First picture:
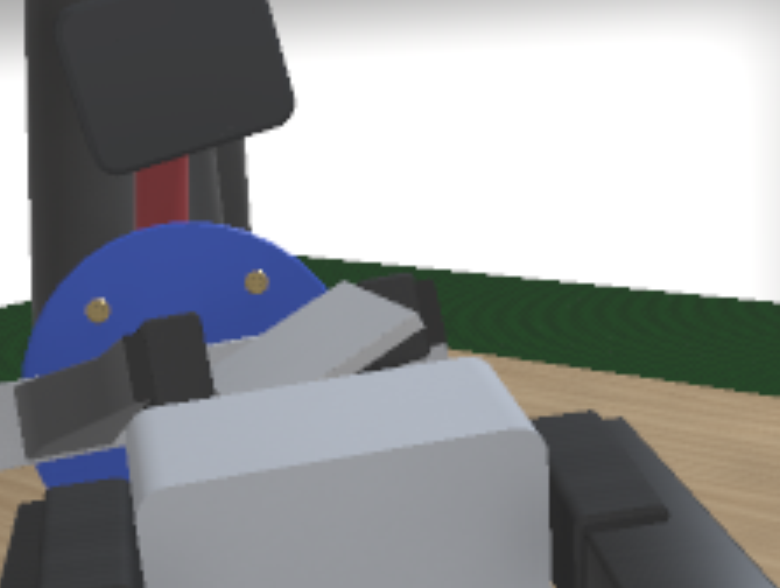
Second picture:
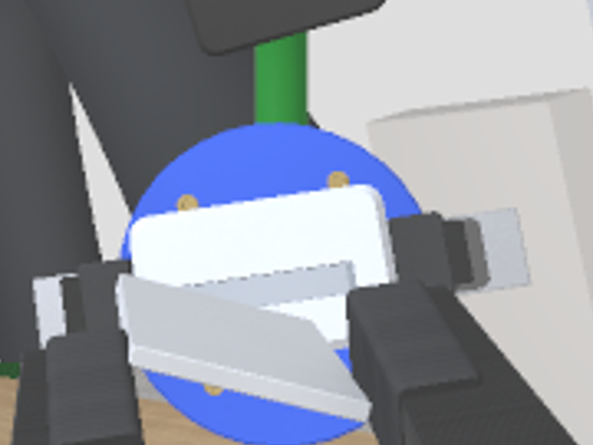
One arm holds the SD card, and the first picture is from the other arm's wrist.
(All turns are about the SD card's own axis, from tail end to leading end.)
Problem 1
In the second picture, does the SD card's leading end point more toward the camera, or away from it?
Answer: Away
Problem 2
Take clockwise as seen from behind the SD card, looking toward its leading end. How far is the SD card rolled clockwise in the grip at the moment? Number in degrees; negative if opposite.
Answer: 23
